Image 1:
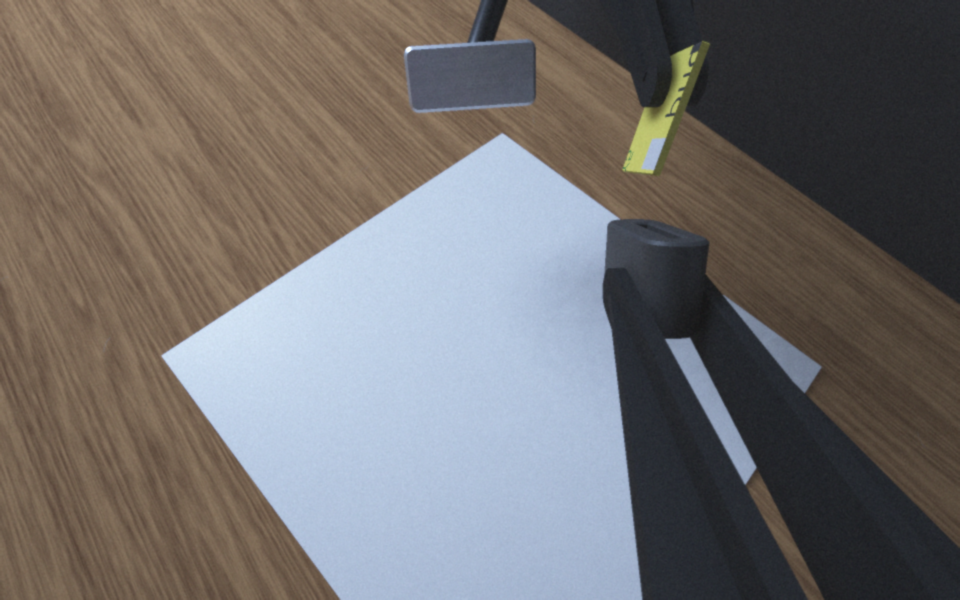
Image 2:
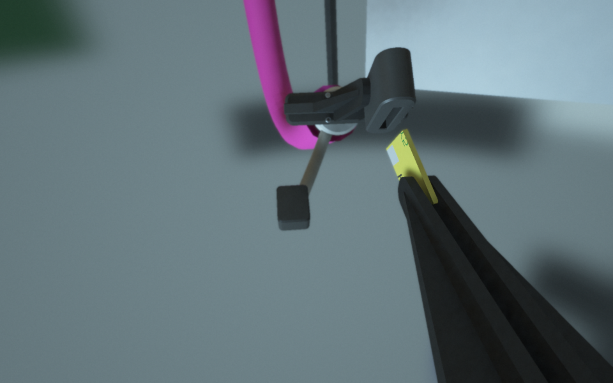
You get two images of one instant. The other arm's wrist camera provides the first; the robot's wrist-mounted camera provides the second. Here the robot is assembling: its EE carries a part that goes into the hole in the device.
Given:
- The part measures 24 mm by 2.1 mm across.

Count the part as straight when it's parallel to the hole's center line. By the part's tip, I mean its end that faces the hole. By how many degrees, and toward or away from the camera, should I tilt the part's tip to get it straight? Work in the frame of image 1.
6 degrees, away from the camera.
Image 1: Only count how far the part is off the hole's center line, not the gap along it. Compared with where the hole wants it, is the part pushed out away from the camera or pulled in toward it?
Pushed out
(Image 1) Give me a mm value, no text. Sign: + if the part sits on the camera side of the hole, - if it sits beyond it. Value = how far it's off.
-9.8
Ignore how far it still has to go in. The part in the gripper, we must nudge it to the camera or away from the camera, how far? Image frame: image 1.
To the camera, 9.8 mm.
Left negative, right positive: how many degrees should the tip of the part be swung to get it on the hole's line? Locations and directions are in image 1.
16°
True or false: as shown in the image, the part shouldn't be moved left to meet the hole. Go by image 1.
True
